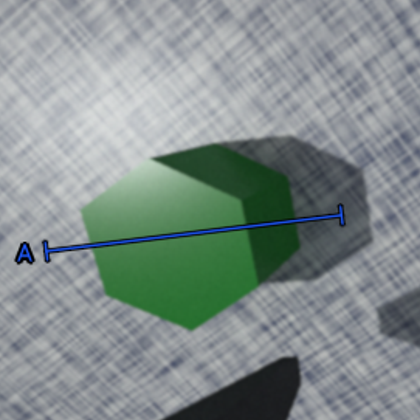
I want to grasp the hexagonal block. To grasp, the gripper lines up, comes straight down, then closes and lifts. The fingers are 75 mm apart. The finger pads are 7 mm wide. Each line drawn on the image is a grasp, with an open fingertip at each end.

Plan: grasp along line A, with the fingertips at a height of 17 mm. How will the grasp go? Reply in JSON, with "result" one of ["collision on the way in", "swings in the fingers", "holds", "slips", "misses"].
{"result": "holds"}
